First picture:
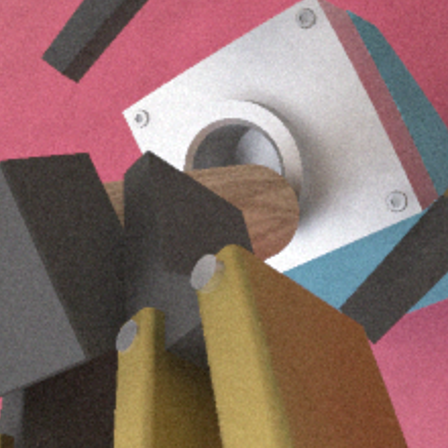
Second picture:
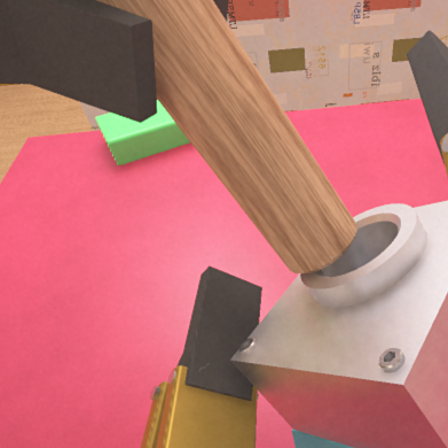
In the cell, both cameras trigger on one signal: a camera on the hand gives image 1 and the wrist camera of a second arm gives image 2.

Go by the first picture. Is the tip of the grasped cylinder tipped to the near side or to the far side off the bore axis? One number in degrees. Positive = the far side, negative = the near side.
2

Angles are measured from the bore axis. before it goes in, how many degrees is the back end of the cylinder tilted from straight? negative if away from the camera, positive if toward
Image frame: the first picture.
+2°

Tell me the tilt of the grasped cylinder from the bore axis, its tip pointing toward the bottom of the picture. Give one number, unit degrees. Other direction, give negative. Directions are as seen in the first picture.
1

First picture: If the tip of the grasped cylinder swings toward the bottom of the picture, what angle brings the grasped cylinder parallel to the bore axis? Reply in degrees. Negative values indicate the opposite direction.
-1

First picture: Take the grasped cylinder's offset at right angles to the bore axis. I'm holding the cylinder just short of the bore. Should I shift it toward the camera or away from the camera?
I should shift it away from the camera.

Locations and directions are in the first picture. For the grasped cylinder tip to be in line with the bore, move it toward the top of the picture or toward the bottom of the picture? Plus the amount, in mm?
Up, 13 mm

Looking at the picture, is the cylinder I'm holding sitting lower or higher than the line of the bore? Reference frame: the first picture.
lower
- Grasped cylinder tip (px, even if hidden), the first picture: (255, 211)
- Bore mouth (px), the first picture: (232, 173)
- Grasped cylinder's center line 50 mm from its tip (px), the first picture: (176, 235)
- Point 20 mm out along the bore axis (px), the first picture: (202, 179)
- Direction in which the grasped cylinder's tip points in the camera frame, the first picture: [0.50, -0.25, 0.83]
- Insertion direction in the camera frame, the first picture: [0.52, -0.28, 0.81]
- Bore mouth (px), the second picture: (355, 243)
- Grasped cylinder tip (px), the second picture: (324, 249)
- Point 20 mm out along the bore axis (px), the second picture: (324, 193)
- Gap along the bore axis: 1 mm
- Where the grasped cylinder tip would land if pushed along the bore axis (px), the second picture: (325, 250)
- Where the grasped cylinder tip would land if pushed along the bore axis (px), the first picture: (256, 211)
